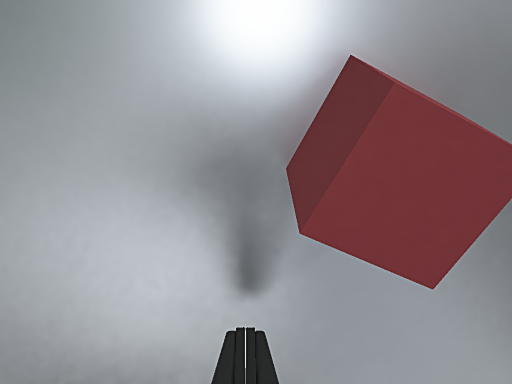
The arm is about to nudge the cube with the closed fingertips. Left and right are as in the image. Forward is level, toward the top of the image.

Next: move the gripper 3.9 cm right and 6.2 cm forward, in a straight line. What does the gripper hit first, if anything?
The cube

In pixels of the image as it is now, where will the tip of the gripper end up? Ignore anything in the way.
[462, 91]
